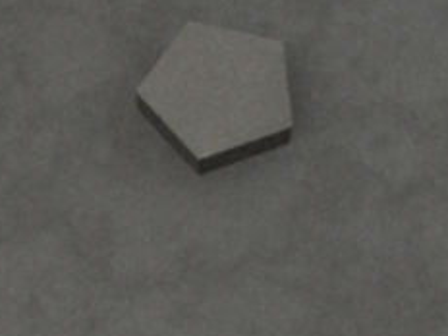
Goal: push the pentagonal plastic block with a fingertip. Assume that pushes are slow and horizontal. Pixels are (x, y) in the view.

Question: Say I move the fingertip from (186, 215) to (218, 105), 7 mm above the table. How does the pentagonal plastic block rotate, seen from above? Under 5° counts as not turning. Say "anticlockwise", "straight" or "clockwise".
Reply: straight

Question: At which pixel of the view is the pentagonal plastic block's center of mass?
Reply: (219, 95)
